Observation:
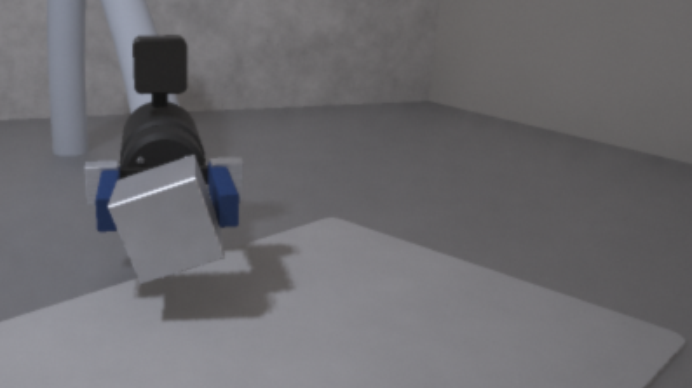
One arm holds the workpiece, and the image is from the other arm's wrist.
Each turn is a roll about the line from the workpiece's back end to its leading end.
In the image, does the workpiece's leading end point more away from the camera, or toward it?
toward
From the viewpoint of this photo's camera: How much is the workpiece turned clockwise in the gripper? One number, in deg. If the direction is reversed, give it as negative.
-19
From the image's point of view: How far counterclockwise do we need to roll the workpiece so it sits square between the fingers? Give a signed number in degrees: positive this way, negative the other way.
-19
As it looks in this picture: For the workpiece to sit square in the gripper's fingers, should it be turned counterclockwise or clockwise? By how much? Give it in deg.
19° clockwise
